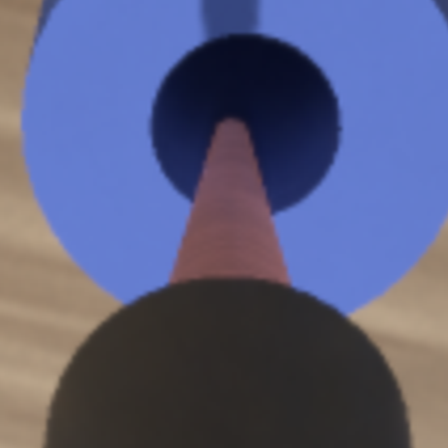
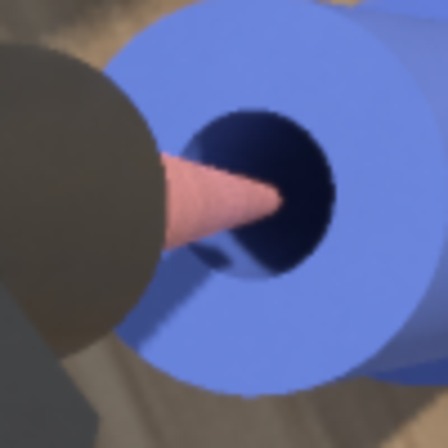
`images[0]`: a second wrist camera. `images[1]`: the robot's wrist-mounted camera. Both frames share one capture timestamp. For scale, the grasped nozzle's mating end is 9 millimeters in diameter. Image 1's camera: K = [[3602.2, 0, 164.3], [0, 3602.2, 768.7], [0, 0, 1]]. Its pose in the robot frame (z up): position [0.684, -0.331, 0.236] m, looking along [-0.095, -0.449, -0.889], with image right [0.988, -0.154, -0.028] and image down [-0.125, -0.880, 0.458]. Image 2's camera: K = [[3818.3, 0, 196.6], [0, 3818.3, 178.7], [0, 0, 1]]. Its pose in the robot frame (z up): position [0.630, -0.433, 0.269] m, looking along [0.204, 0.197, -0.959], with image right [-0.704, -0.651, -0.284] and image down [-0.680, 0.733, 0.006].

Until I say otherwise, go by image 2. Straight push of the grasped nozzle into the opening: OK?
No. Move the grasped nozzle 0.8 mm away from the viewer. Then slide it straight in.
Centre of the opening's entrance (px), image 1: [245, 127]
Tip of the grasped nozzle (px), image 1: [231, 135]
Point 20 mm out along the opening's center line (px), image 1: [242, 248]
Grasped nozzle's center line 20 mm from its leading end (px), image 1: [230, 257]
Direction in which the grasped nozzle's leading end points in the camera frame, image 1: [0.02, -0.46, 0.89]
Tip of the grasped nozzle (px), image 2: [264, 200]
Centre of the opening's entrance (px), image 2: [252, 194]
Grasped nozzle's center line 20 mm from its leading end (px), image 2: [166, 202]
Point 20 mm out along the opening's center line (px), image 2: [155, 198]
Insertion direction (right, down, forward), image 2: [0.28, -0.01, 0.96]
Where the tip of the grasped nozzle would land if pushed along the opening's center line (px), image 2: [265, 200]
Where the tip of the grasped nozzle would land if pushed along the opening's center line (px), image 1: [231, 134]
